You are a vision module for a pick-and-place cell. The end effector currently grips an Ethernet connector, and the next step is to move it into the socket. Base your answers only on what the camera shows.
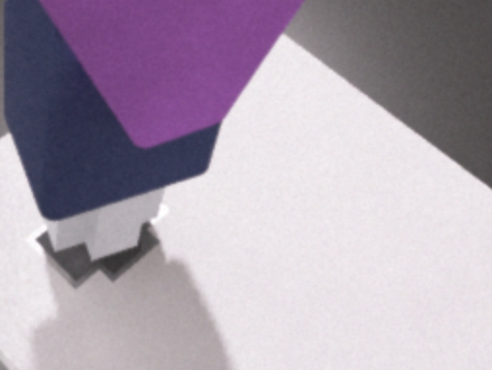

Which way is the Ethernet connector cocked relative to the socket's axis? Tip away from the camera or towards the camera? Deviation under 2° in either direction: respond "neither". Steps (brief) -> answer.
Tip at (96, 208)
20 mm back along its center line: (110, 115)
If it were straight, that would be at (75, 98)
The difference has a component of 21.1 px towards the camera
At about 8.49 px/mm, that's 21.1 / 8.49 = 2.5 mm
Its top leans asin(2.5 / 20) = 7° that way, so its tip points away from the camera
=> away

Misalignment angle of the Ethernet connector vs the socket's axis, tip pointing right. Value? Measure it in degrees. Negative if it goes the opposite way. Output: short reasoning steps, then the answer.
Tip at (96, 208)
20 mm back along its center line: (110, 115)
If it were straight, that would be at (75, 98)
The difference has a component of 30.6 px right
At about 10.66 px/mm, that's 30.6 / 10.66 = 2.9 mm
Its top leans asin(2.9 / 20) = 8° that way, so its tip points left
=> -8

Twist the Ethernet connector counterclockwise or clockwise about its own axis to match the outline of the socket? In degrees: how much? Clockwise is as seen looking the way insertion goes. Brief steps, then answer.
Across its tip, its midline runs from (45, 225) to (147, 192)
Matched to the socket, that would run from (54, 241) to (137, 177)
So it's rolled about 21° clockwise
=> counterclockwise, 21°

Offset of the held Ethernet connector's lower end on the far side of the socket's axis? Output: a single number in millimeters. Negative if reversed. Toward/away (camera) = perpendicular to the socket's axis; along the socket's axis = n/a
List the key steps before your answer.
Tip at (96, 208), socket at (97, 225)
Gap along the axis ≈ 3.1 mm
Pushed straight in, it lands at (99, 223)
Its miss has a component of 1.1 px away from the camera
Scale that way ≈ 7.92 px/mm
Offset = 1.1 / 7.92 = 0.1 mm
=> 0.1

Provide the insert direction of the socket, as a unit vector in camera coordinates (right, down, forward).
[0.01, 0.66, 0.75]

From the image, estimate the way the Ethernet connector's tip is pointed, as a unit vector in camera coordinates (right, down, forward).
[-0.16, 0.58, 0.80]

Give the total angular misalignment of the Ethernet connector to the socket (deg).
11°
